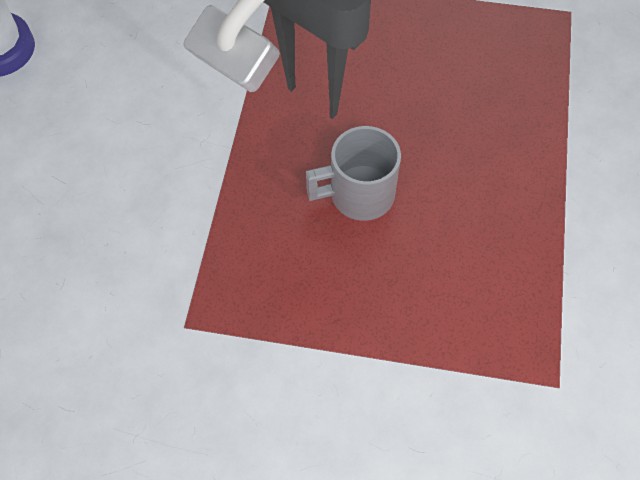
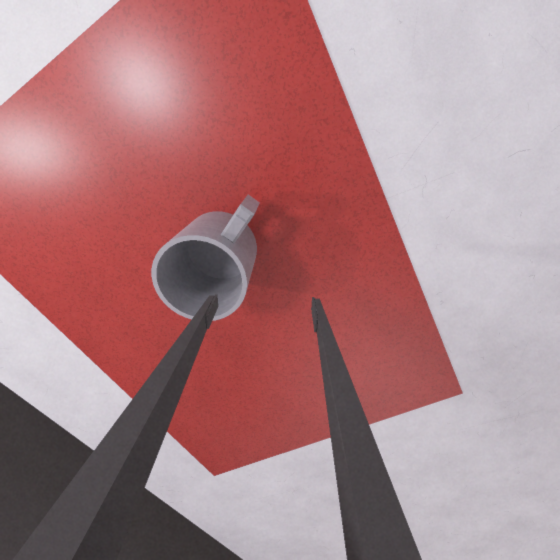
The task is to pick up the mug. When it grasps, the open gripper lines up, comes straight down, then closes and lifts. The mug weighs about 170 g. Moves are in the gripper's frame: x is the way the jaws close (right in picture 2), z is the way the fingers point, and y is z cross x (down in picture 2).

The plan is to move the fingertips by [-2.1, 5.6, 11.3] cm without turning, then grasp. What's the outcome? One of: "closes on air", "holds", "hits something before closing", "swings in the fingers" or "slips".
hits something before closing
